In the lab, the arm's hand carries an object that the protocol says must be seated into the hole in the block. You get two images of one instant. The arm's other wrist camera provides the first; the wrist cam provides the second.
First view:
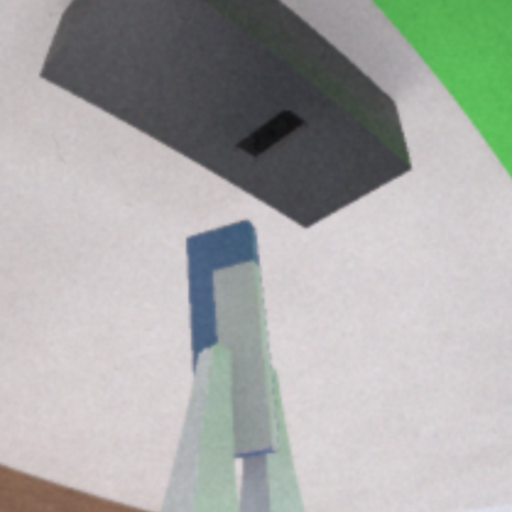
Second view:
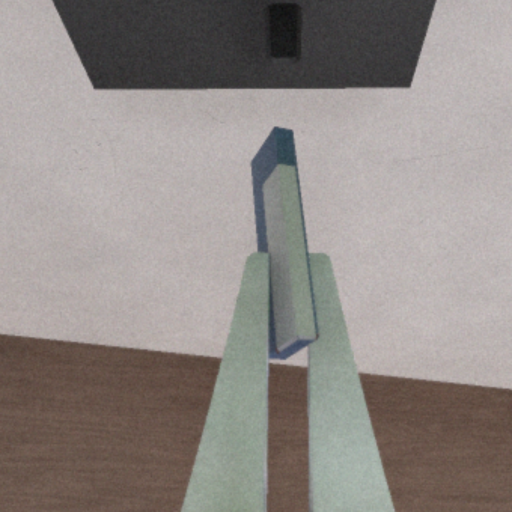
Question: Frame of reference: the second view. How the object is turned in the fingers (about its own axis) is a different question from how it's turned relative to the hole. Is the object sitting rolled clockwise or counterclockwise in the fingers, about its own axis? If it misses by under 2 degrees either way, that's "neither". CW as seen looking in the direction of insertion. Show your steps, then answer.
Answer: Across its tip, its midline runs from (263, 143) to (278, 146)
Square in the fingers, that would run from (262, 145) to (279, 144)
So it's rolled about 25° clockwise
So: clockwise
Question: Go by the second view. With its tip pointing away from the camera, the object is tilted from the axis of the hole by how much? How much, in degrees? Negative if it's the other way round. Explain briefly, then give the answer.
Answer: If it were straight, the object would be seen about 55° from end-on
It's seen about 54° from end-on
Its tail end leans 55 - 54 = 1° closer to the camera, so its tip points farther from the camera
So: 1
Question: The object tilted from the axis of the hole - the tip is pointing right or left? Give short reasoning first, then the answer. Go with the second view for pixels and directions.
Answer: Tip at (270, 145)
30 mm back along its center line: (283, 267)
If it were straight, that would be at (268, 269)
The difference has a component of 15.0 px right
At about 5.03 px/mm, that's 15.0 / 5.03 = 3.0 mm
Its tail end leans asin(3.0 / 30) = 6° that way, so its tip points left
So: left
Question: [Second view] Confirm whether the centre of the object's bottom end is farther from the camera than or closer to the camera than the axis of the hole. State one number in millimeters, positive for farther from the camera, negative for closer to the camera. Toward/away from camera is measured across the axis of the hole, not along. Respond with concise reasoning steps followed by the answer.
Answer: The second view: tip at (270, 145), hole at (283, 35)
The first view: tip at (220, 231), hole at (270, 137)
Let g be the gap along the axis, d the offset away from the second view's camera, and s the offset to the right in the second view
s ≈ -2.4 mm
In the second view it looks 23.2 mm out along the axis: 0.69 g + 0.72 d + 0.01 s = 23.2
In the first view it looks -11.2 mm across the axis (right is positive): -0.75 d + 0.66 s = -11.2
Solving: g = 20.3 mm, d = 12.8 mm
So: 12.8
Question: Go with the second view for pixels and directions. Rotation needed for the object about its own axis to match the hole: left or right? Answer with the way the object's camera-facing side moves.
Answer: left
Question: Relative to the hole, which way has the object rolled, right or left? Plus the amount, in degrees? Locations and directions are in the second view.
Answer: right, 25 degrees
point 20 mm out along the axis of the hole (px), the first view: (273, 208)
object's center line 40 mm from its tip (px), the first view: (236, 420)
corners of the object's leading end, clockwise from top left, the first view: (187, 236), (247, 218), (253, 227), (195, 244)
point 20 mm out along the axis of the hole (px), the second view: (282, 107)
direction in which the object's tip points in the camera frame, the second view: [-0.08, -0.88, 0.47]
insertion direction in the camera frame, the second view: [0.02, -0.89, 0.45]
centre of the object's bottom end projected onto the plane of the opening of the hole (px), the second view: (272, 75)
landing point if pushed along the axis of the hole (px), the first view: (222, 160)
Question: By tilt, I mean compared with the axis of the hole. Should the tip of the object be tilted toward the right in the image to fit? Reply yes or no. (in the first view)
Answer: yes
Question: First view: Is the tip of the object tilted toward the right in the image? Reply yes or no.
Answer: no
